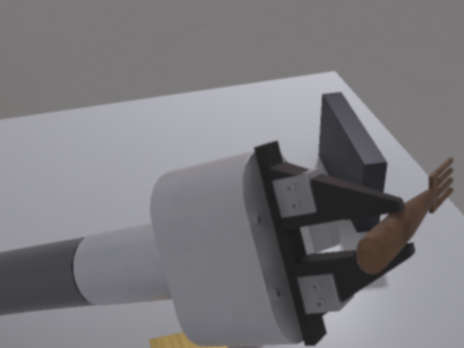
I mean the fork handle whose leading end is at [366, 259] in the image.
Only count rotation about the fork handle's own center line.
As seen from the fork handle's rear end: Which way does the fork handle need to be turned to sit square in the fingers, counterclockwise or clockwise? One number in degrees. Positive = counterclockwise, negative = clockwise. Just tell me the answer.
-13.7
